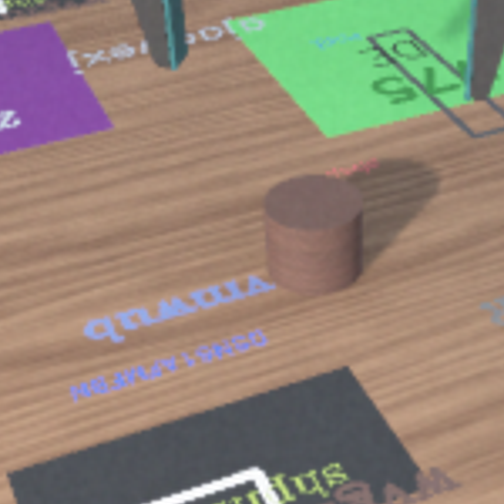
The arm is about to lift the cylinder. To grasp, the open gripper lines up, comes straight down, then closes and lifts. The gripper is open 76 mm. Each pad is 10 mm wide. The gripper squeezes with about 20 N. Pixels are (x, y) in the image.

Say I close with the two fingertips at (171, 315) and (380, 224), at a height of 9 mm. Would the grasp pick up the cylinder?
Yes
